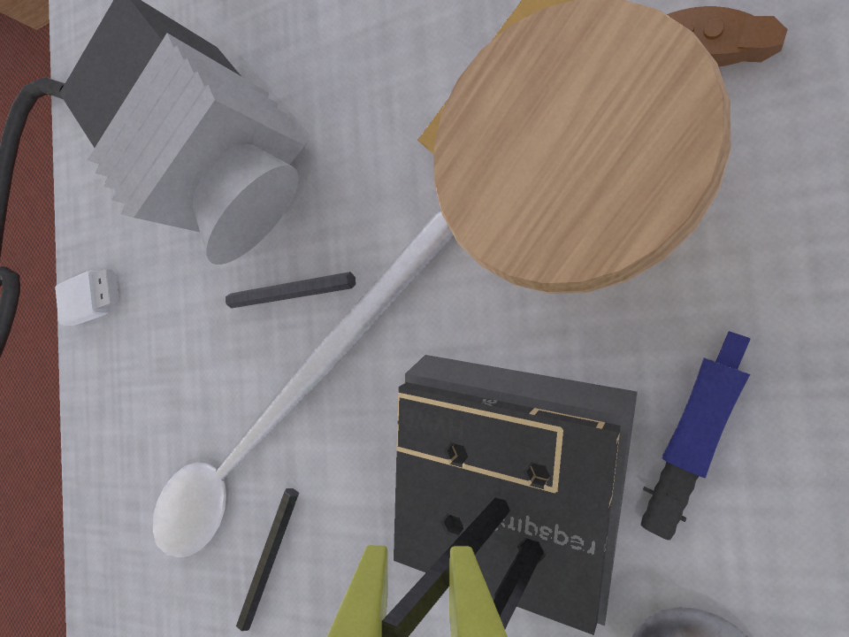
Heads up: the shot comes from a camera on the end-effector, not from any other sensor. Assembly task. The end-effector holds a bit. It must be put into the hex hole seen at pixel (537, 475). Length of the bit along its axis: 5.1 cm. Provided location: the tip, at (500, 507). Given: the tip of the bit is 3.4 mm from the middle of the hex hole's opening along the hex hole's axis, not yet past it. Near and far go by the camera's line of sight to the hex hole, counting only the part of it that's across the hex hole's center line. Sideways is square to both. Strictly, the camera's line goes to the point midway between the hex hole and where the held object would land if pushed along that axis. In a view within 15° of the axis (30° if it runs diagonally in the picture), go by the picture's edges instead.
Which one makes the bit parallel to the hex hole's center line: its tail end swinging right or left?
right
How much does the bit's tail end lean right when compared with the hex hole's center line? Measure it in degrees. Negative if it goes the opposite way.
-3
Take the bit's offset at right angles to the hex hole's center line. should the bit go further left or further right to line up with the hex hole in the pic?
further right
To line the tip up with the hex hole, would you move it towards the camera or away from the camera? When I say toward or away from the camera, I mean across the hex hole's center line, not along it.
towards
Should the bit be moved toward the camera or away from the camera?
toward the camera
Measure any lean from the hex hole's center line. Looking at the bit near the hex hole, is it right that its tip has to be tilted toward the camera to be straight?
Yes
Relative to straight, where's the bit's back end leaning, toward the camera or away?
It's leaning toward the camera.
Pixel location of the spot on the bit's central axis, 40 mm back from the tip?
(420, 600)
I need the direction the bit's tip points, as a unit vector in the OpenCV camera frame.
[0.47, -0.10, 0.88]
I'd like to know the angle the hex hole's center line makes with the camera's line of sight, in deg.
30 degrees
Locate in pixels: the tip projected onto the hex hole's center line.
(533, 481)
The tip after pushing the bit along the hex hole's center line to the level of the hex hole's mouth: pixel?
(504, 500)
